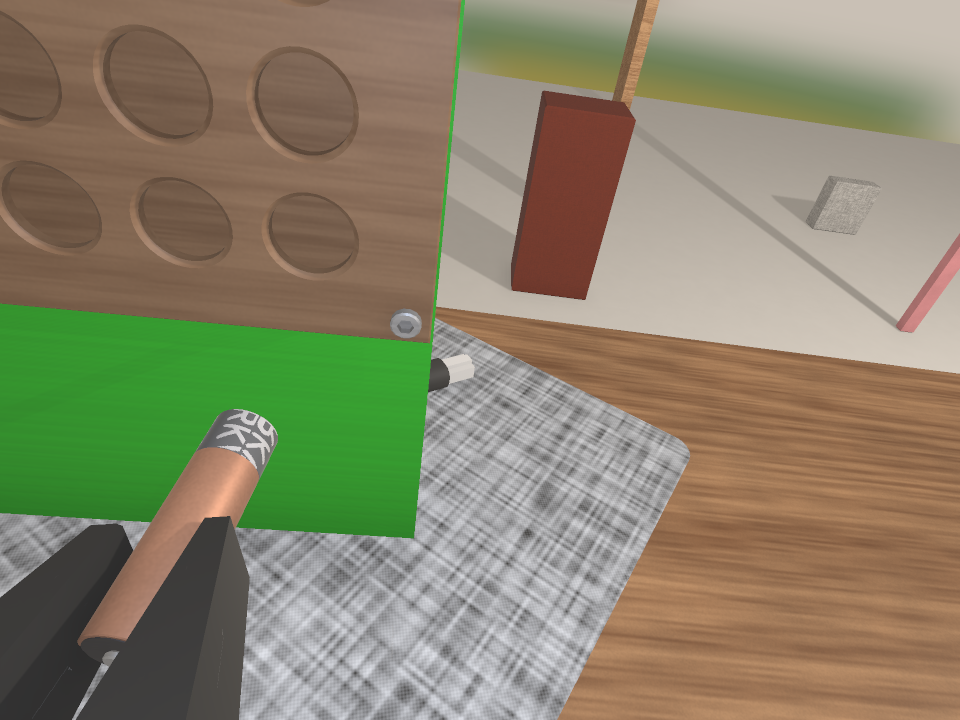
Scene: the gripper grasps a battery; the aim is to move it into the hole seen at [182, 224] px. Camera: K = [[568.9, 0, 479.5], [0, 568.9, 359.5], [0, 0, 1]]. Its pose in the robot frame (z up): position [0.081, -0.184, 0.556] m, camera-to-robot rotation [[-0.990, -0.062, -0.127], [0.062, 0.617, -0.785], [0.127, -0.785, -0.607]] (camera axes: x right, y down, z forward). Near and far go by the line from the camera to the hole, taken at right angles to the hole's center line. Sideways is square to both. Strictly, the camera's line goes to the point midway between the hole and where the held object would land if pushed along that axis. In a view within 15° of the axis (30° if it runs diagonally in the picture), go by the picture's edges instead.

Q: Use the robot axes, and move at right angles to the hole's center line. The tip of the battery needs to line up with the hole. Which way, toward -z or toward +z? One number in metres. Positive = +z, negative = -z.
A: 0.0457
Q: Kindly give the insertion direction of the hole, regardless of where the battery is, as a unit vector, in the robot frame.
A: [-0.05, -1.00, 0.00]
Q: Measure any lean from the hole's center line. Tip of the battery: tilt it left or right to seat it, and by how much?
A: Left by 4°
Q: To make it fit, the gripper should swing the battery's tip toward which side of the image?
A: Left
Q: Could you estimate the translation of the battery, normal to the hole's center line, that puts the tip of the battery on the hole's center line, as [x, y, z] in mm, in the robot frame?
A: [9.2, -0.4, 45.7]
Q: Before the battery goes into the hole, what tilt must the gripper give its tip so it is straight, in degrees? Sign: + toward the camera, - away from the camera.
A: -6°
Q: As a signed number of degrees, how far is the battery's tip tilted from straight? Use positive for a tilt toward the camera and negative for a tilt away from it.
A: +6°
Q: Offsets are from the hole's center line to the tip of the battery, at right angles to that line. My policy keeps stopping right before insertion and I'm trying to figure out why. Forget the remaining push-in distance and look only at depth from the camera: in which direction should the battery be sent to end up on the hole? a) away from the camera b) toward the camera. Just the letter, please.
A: b
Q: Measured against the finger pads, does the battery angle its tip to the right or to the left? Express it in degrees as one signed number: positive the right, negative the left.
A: 9
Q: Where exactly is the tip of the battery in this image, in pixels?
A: [247, 430]
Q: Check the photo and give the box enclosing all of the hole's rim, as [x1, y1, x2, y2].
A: [135, 182, 227, 263]
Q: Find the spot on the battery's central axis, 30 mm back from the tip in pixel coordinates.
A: [182, 546]
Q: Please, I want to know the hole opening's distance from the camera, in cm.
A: 12.5 cm
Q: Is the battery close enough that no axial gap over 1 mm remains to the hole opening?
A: no
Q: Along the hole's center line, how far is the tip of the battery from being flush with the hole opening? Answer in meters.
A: 0.0083 m
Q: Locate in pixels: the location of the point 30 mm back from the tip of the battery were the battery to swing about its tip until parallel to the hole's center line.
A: [198, 543]
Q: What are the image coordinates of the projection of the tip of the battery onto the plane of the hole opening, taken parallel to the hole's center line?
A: [258, 405]
